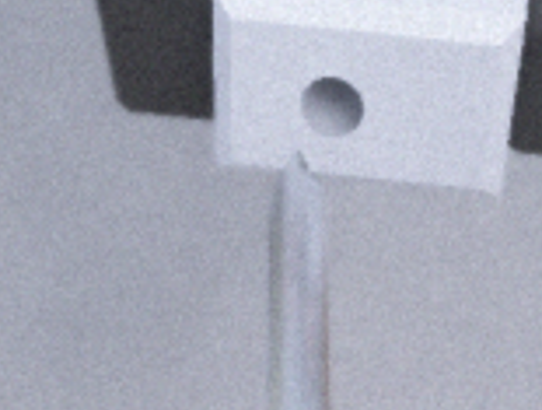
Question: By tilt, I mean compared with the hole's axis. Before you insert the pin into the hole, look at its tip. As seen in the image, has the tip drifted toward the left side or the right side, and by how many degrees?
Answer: The left side, 7 degrees

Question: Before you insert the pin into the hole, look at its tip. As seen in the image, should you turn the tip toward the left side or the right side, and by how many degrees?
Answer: The right side, 7 degrees

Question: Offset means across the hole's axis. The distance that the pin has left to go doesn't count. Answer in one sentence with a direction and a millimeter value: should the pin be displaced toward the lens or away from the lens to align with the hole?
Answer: It should be displaced 0.8 mm toward the lens.

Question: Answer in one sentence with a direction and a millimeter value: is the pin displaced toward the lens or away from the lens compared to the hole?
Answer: It is displaced 0.8 mm away from the lens.

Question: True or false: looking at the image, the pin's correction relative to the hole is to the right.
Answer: True

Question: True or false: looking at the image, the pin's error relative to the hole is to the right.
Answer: False
